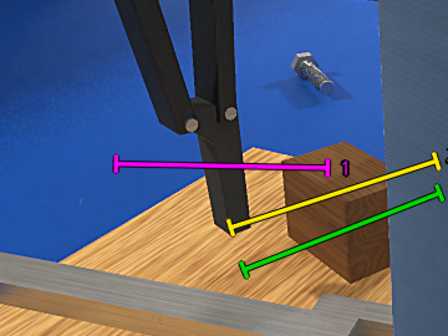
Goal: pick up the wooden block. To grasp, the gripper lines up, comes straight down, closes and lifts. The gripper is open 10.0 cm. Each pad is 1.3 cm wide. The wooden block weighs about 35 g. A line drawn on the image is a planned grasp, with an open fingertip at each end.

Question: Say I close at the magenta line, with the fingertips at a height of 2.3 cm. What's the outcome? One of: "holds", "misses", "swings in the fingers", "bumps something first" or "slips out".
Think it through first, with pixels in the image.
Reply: Open fingertips: (116, 163) and (327, 167)
Way in: a finger hits the wooden block at (344, 146).
Answer: bumps something first
